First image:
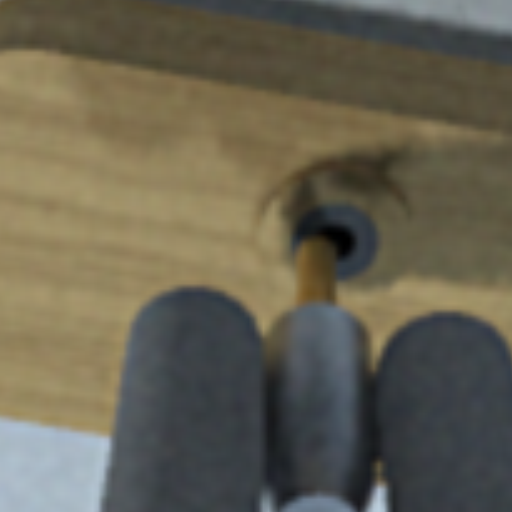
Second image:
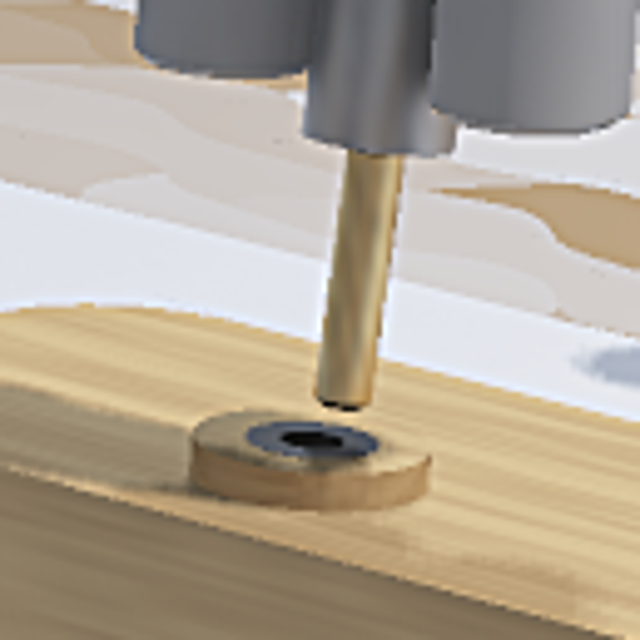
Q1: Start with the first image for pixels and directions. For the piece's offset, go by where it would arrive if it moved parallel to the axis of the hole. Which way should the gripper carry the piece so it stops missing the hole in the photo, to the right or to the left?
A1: It should carry it to the right.
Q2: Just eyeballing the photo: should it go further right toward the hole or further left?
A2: It should go further right.
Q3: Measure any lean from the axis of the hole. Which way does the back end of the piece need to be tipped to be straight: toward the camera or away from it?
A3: The back end needs to be tipped toward the camera.
